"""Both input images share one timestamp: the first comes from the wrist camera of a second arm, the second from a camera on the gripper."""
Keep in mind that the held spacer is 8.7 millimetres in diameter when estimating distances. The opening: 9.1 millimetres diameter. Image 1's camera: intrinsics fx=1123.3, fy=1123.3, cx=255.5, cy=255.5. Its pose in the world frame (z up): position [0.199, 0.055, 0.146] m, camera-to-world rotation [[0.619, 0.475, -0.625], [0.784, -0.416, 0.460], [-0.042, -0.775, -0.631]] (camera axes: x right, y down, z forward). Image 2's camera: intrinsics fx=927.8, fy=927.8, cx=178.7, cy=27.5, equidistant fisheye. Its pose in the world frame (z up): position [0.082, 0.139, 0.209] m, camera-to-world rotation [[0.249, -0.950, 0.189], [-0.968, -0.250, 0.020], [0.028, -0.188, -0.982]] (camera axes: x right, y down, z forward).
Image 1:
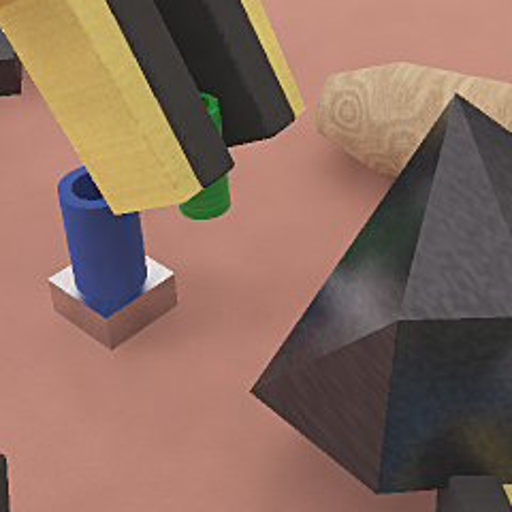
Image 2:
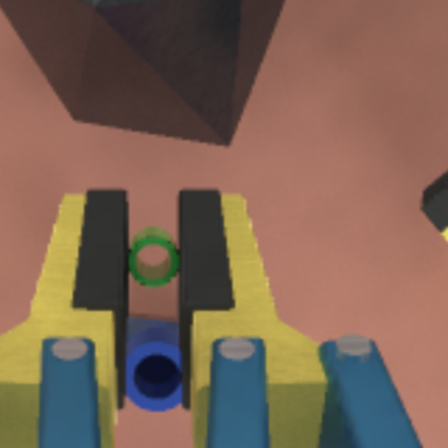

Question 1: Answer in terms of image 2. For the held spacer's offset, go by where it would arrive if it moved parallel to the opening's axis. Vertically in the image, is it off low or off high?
High
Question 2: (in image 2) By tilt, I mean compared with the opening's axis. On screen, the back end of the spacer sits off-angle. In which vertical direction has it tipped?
Down
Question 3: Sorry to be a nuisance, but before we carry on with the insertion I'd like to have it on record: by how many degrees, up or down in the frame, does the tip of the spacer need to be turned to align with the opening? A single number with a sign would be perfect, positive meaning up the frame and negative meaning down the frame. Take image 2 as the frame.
-3°
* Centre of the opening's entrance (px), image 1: [96, 185]
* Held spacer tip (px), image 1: [205, 204]
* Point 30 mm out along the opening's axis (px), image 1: [72, 35]
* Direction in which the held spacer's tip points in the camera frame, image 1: [0.09, 0.79, 0.60]
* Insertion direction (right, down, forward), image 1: [0.04, 0.78, 0.63]
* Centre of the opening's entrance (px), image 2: [156, 377]
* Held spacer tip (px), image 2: [153, 249]
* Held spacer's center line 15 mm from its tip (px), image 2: [153, 259]
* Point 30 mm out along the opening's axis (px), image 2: [157, 410]
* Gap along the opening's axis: 5.7 mm
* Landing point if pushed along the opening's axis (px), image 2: [153, 248]
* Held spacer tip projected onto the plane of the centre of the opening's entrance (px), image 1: [207, 231]
